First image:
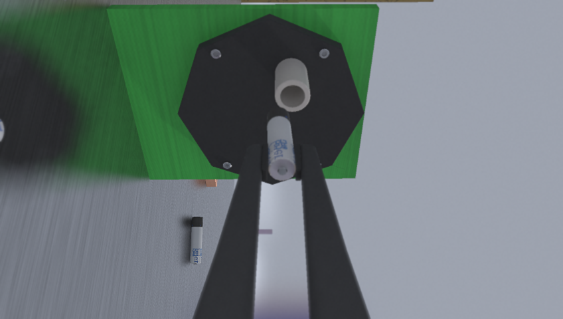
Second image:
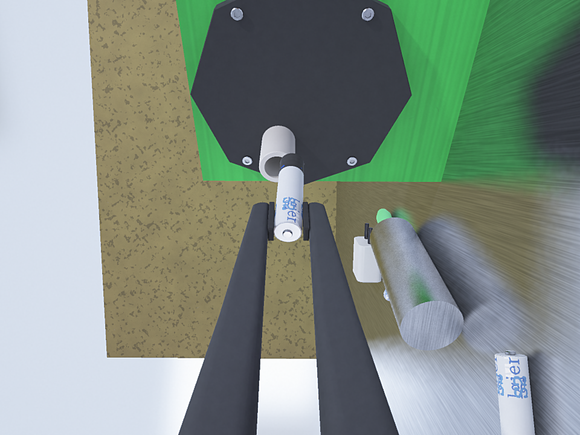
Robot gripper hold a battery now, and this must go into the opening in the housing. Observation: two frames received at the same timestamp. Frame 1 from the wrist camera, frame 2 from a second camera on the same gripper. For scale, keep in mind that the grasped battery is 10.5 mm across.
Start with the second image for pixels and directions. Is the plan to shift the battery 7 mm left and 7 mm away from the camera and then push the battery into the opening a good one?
No. Swing the battery's back end 4° toward the camera, pivoting on its leading end. Then make that move, and guide it straight in.
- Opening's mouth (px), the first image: (292, 96)
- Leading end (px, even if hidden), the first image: (278, 116)
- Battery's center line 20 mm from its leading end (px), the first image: (279, 137)
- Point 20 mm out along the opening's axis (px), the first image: (294, 118)
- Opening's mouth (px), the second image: (277, 167)
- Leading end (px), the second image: (292, 162)
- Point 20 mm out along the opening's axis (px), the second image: (275, 192)
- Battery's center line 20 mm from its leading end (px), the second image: (290, 191)
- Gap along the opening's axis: 7 mm
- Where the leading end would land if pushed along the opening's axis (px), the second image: (292, 154)
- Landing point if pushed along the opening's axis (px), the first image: (278, 109)
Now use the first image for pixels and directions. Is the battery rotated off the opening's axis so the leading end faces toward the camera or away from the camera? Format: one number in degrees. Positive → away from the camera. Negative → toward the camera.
3
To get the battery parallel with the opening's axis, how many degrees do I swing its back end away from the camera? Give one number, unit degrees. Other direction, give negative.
3
